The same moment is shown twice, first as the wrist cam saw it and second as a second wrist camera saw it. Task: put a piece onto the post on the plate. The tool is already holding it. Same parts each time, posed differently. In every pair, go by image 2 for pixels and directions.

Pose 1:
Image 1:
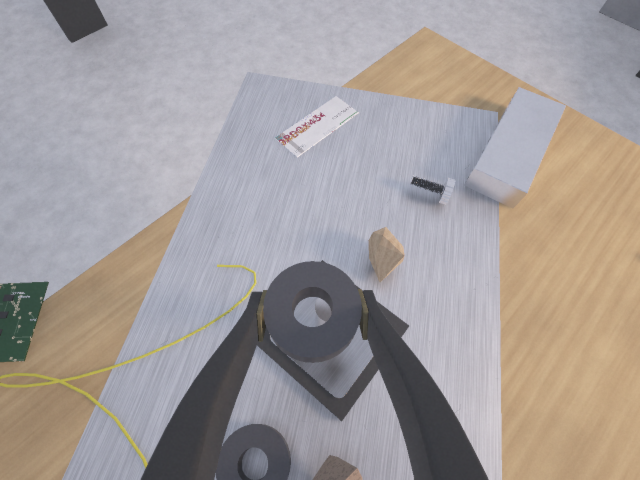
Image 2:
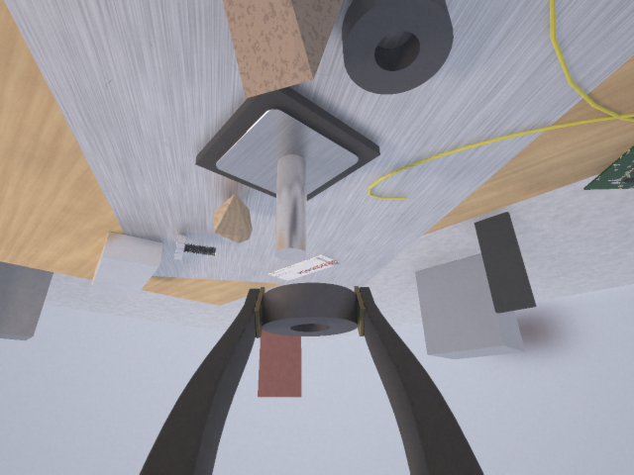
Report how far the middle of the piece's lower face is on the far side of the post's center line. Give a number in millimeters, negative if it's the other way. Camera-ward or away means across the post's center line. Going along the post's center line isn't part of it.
-13.1
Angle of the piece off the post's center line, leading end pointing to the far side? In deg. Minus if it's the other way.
0
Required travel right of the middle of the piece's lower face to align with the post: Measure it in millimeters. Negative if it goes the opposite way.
-10.2
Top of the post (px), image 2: (290, 254)
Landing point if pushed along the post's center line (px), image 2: (308, 245)
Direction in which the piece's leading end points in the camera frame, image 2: [-0.02, -0.90, 0.43]

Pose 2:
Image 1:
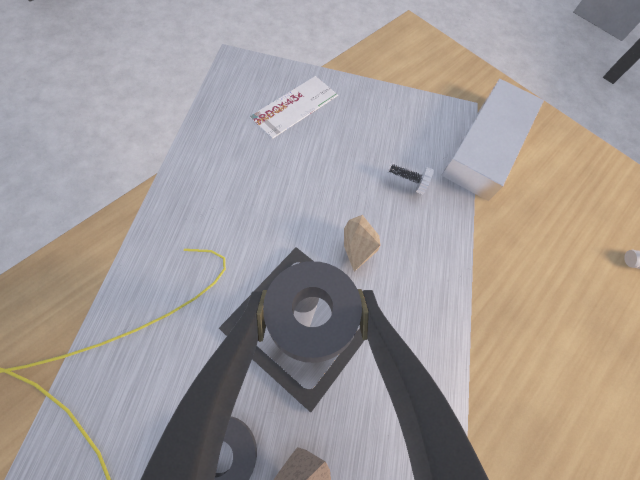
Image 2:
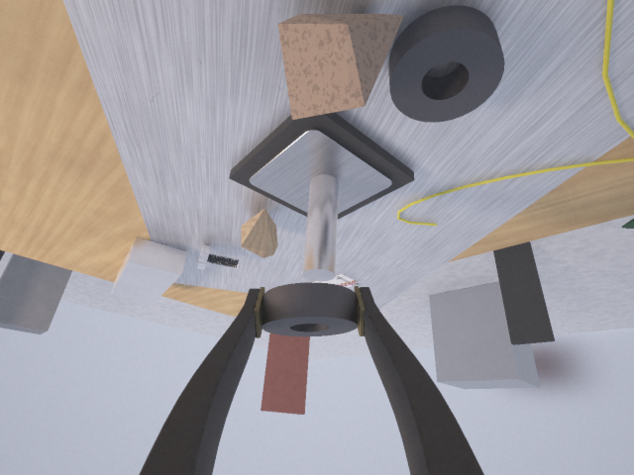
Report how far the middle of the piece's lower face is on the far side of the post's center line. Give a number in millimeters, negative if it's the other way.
-14.8
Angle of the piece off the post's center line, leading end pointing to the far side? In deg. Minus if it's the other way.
-2
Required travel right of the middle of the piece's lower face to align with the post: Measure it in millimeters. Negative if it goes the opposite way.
+4.3
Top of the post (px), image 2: (319, 275)
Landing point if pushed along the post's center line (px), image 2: (311, 264)
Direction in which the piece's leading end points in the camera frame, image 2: [-0.02, -0.90, 0.43]

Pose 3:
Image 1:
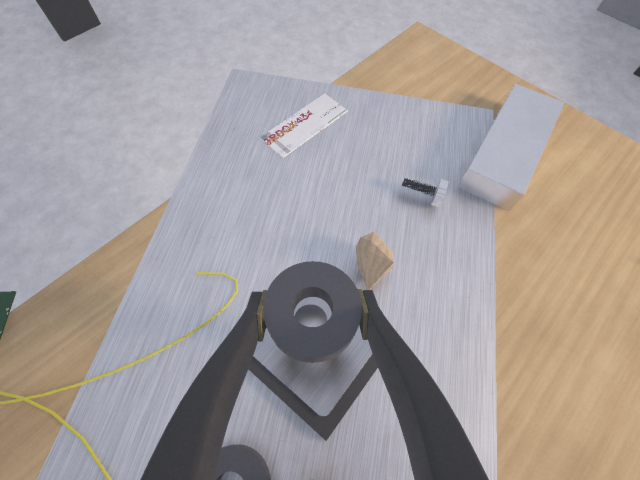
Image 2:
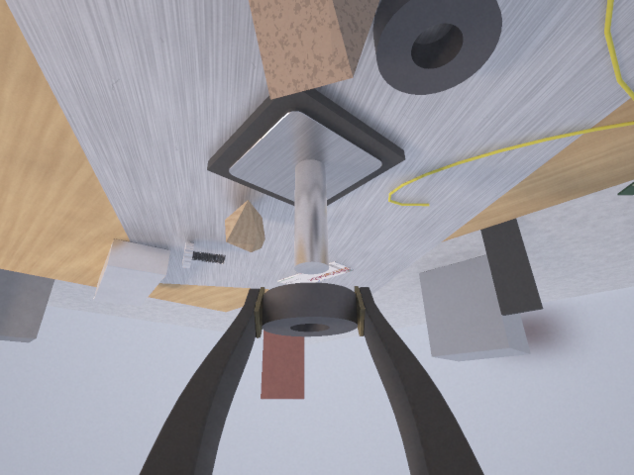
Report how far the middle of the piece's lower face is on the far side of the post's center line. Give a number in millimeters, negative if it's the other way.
-1.3
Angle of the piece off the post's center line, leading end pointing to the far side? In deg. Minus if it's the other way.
0
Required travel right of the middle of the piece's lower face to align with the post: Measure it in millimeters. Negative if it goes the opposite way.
+1.2
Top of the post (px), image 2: (311, 268)
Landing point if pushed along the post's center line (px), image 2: (309, 267)
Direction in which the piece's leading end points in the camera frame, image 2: [-0.02, -0.90, 0.43]
